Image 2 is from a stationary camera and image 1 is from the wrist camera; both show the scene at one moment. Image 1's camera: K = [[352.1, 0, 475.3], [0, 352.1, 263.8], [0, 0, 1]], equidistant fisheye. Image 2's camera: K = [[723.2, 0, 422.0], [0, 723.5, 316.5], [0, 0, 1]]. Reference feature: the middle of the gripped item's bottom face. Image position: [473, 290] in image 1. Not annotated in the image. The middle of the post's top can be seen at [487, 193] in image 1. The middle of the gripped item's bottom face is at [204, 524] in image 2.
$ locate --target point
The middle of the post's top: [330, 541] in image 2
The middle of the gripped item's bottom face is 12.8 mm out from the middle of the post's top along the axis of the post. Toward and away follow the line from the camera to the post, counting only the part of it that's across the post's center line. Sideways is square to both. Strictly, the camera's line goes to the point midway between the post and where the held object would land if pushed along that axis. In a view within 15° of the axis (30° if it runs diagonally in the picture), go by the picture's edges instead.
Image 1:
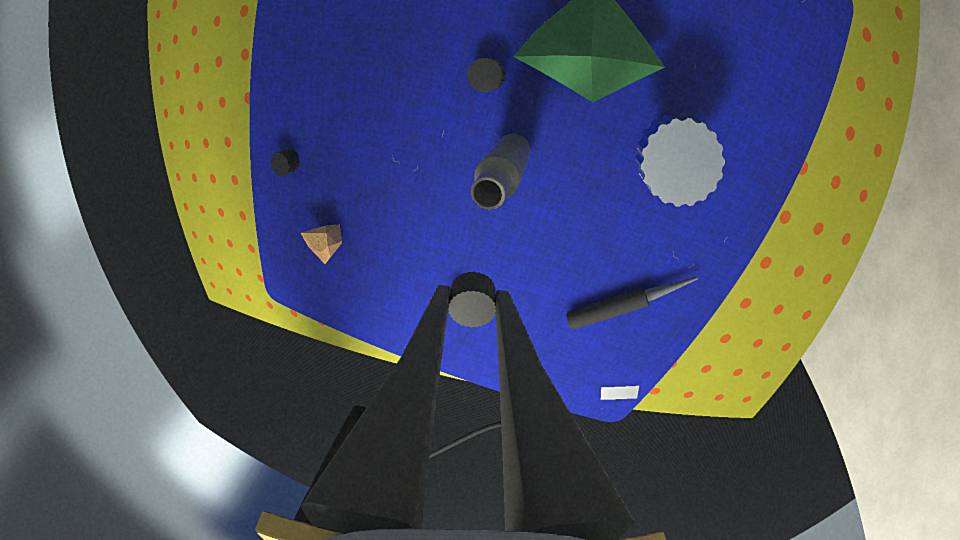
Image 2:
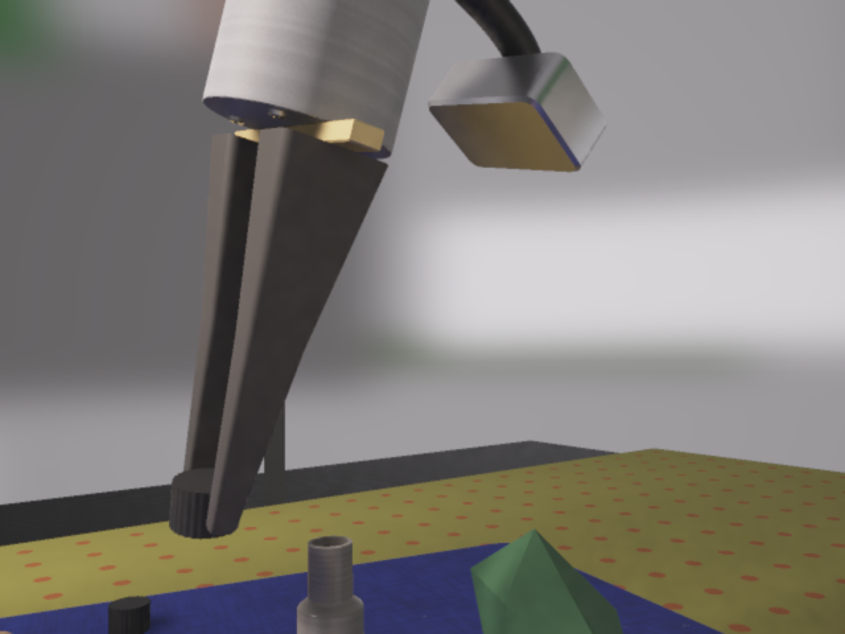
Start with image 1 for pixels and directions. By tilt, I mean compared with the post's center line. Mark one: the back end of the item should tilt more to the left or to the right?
left
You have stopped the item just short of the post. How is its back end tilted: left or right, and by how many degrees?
Right, 12°
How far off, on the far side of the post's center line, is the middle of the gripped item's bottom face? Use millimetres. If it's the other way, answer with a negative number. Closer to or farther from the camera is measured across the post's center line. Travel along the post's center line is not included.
43.0
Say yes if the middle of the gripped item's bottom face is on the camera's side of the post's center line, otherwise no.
no
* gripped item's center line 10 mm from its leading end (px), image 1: [472, 303]
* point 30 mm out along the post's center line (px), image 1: [471, 221]
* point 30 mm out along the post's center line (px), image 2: [329, 456]
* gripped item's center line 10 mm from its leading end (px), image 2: [206, 494]
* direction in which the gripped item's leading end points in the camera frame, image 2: [-0.11, 0.98, 0.14]
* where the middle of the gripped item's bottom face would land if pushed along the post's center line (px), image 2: [204, 564]
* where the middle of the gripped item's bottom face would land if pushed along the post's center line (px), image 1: [479, 275]
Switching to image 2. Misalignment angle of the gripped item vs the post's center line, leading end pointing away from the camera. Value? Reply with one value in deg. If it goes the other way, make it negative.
11
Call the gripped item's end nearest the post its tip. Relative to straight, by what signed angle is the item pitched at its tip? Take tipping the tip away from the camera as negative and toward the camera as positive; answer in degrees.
-11°
